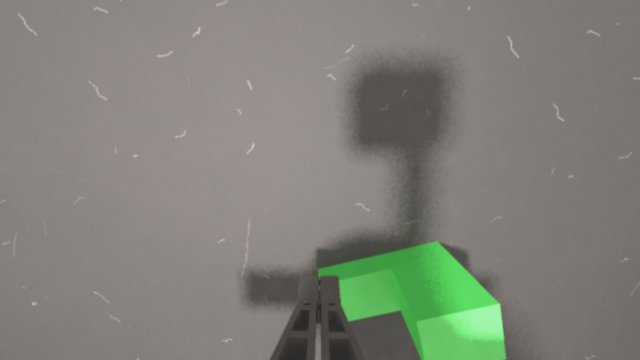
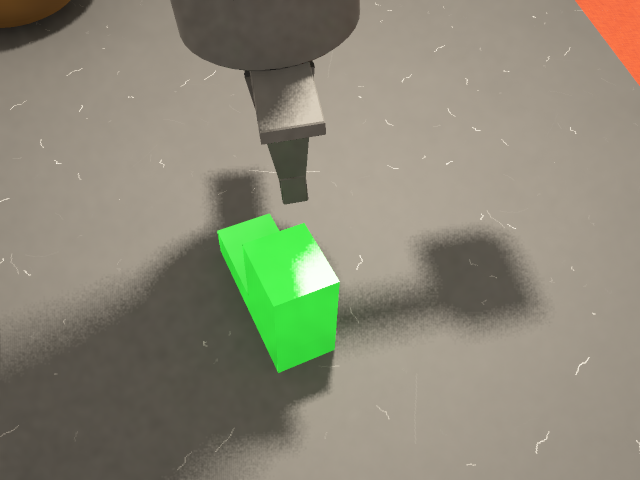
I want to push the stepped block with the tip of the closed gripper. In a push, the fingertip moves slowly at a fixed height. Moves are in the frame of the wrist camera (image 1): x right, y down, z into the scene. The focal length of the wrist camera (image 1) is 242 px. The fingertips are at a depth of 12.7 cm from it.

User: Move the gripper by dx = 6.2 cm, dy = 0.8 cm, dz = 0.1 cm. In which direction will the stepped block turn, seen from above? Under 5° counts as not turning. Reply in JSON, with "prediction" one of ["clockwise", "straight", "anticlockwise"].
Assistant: {"prediction": "clockwise"}

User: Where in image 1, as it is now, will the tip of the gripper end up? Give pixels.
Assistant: (436, 299)

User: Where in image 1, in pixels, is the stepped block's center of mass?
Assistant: (410, 294)
